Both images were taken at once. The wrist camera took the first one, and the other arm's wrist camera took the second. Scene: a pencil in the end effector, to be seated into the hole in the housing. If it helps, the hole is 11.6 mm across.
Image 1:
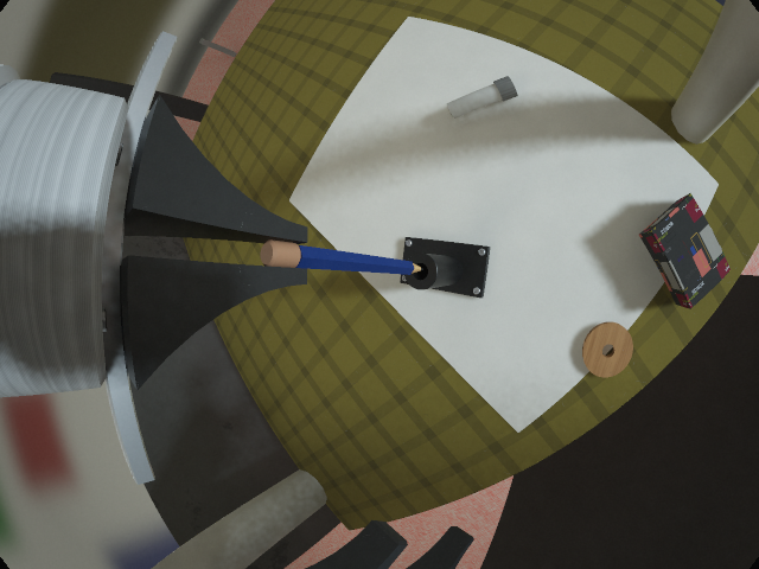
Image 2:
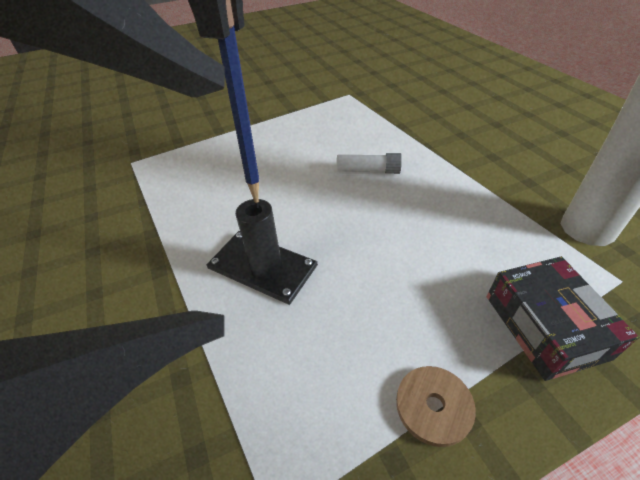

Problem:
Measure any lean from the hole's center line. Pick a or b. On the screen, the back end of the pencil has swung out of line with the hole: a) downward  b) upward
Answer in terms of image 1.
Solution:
b
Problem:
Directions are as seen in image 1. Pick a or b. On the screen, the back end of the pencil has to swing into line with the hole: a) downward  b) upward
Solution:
a
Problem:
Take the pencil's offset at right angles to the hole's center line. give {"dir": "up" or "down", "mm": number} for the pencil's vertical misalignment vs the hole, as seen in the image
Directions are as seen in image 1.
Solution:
{"dir": "up", "mm": 1.4}
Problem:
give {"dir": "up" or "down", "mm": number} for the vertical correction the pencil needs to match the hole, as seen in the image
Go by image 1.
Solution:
{"dir": "down", "mm": 1.4}
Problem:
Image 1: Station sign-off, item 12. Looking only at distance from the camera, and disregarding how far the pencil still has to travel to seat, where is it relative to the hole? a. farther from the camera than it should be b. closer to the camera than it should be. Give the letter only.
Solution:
b
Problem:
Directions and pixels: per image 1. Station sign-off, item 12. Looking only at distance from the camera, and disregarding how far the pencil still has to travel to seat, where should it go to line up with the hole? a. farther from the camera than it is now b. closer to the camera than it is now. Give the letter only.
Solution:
a
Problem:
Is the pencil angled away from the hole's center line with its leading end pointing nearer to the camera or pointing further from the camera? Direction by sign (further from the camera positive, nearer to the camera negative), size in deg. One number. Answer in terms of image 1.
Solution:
-0.3
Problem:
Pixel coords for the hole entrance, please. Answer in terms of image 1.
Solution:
(420, 271)
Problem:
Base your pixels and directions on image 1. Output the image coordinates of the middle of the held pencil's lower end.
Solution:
(422, 269)
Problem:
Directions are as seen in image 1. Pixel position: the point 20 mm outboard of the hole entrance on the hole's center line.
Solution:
(406, 271)
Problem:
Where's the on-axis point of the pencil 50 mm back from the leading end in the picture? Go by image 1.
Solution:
(382, 264)
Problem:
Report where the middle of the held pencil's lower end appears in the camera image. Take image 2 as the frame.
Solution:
(257, 207)
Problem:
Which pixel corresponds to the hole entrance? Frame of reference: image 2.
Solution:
(253, 210)
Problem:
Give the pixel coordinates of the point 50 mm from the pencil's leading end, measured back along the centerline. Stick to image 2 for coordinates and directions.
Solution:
(245, 140)
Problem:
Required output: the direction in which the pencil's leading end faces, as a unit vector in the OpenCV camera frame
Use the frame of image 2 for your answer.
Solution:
[0.03, 0.73, 0.69]
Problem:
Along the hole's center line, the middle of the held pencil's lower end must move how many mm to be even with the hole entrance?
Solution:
1.7 mm
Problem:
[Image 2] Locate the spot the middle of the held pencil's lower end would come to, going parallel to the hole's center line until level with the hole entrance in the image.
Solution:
(258, 209)
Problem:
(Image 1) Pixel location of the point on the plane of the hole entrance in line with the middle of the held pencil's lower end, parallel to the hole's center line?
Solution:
(423, 269)
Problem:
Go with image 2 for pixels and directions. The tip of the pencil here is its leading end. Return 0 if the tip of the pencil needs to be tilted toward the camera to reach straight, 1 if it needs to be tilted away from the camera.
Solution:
1
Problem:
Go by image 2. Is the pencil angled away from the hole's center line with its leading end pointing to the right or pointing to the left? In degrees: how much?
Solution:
Left, 1.5 degrees
